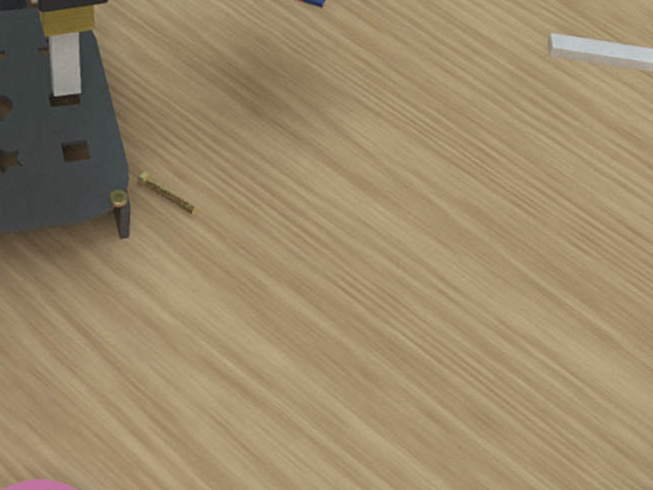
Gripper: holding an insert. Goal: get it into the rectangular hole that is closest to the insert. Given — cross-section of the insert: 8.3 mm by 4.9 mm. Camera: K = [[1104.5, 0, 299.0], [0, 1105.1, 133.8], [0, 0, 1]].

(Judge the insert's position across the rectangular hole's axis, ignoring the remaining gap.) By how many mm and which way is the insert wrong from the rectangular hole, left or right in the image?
1 mm right

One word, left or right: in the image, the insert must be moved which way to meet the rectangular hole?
left

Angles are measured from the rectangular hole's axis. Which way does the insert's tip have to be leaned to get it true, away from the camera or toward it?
Away

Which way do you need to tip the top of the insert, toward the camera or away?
toward

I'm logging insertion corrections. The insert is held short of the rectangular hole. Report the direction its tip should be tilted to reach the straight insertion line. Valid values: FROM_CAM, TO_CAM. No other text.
FROM_CAM

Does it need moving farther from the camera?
Yes.

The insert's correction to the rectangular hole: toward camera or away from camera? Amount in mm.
Away from camera, 6 mm.
